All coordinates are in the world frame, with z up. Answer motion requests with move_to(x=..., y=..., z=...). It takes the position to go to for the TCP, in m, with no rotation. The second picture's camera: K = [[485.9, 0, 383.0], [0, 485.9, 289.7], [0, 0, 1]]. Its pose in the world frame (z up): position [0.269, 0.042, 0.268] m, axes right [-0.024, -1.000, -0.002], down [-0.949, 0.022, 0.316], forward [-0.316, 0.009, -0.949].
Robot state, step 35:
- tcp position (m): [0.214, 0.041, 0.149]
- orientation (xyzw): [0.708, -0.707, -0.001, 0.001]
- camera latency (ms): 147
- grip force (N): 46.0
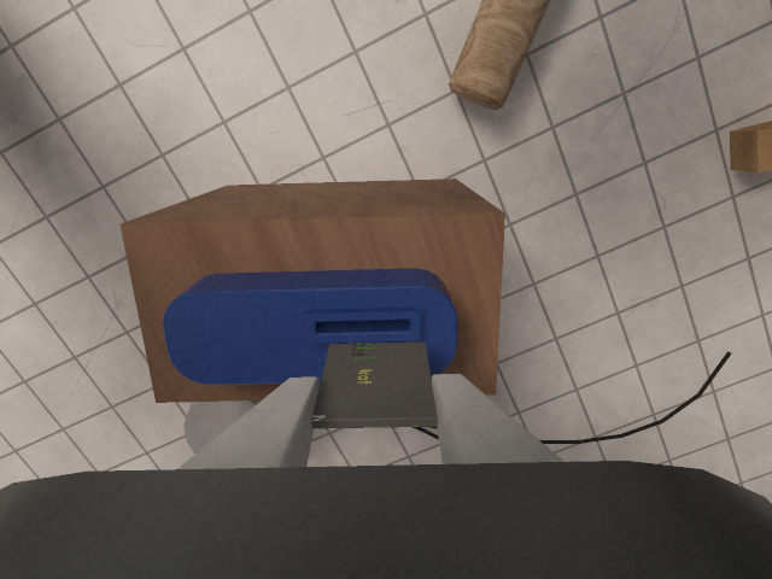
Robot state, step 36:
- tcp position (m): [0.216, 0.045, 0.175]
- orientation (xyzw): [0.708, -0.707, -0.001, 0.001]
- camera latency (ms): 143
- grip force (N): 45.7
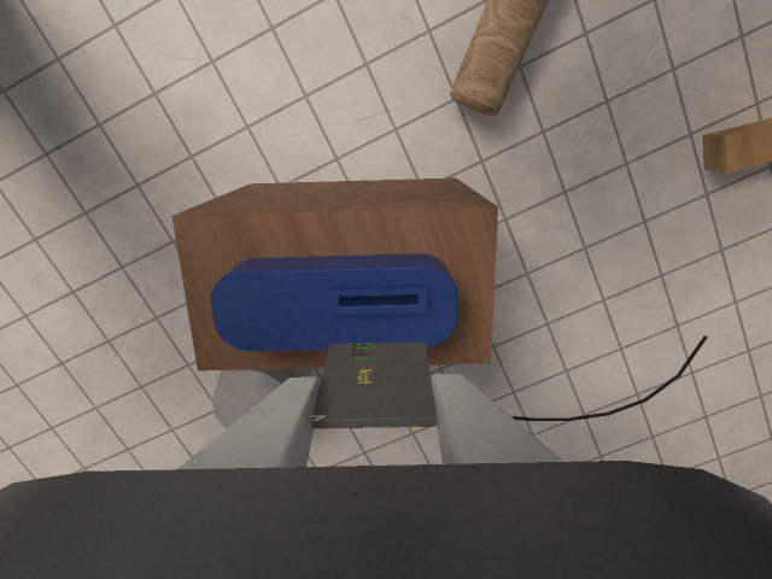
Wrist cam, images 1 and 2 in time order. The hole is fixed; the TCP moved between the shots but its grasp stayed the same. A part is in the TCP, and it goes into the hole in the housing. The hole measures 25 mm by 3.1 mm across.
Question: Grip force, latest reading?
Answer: 45.7 N
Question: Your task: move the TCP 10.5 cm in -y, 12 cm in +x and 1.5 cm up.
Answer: move_to(x=0.336, y=-0.060, z=0.190)
